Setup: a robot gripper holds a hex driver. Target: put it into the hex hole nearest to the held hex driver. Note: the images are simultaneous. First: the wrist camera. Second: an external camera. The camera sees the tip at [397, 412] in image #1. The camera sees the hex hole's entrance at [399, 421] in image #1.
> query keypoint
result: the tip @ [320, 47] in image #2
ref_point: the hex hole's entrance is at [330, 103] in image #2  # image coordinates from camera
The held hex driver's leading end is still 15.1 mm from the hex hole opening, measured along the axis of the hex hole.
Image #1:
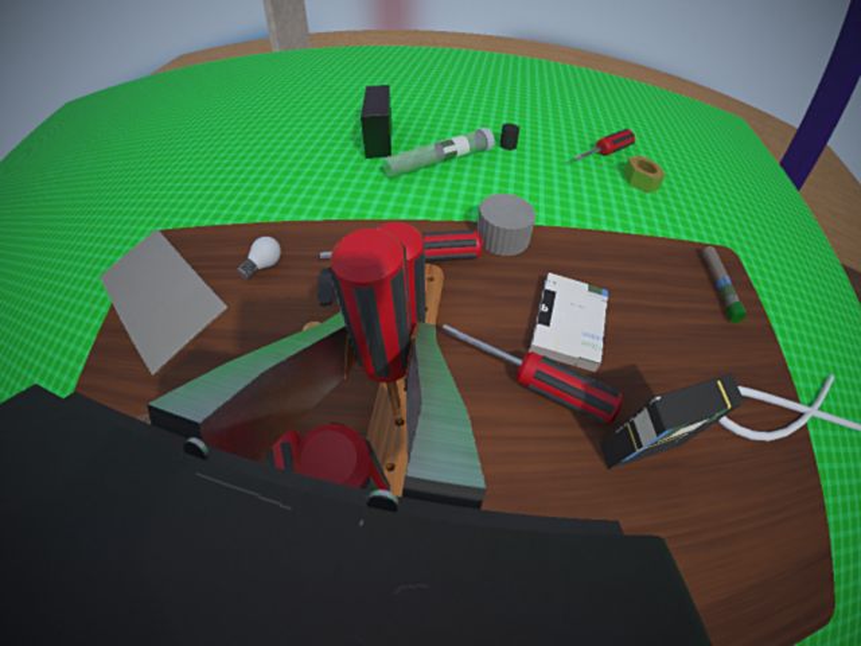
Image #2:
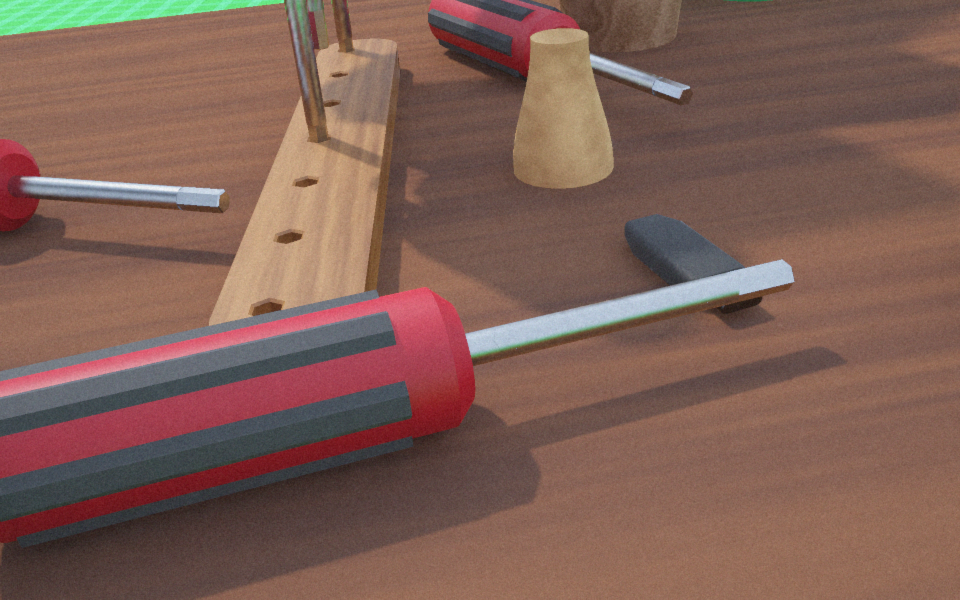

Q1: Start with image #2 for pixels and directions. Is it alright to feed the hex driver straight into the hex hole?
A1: Yes. It's lined up and straight, so slide it straight in.
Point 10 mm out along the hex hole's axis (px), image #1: [398, 415]
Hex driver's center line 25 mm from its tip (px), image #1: [393, 392]
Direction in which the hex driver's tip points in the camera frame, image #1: [0.00, 0.56, 0.83]
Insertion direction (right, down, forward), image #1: [0.00, 0.56, 0.83]
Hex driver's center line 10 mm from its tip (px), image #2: [314, 9]
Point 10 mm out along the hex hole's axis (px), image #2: [324, 67]
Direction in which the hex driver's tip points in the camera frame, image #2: [0.07, 0.86, 0.51]
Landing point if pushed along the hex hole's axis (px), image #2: [330, 103]
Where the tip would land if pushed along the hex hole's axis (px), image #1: [399, 421]
